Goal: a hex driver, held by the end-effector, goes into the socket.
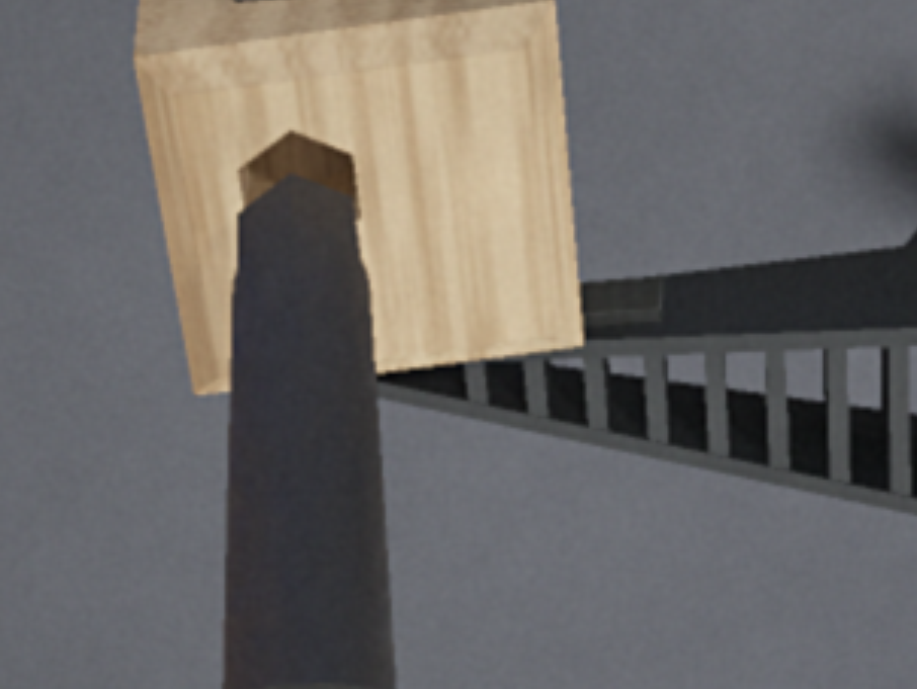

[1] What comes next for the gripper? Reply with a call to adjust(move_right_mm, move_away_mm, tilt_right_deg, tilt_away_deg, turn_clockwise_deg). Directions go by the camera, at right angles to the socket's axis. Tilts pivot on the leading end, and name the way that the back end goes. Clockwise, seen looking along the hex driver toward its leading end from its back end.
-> adjust(0.0, 0.1, 0, 0, 0)
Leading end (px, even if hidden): (300, 233)
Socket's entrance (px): (299, 194)
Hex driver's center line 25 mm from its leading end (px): (303, 391)
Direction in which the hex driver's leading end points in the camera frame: [-0.02, -0.63, 0.78]
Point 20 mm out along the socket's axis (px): (301, 311)
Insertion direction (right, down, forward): [-0.02, -0.63, 0.78]
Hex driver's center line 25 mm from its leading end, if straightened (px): (302, 391)
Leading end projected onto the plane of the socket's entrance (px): (299, 193)
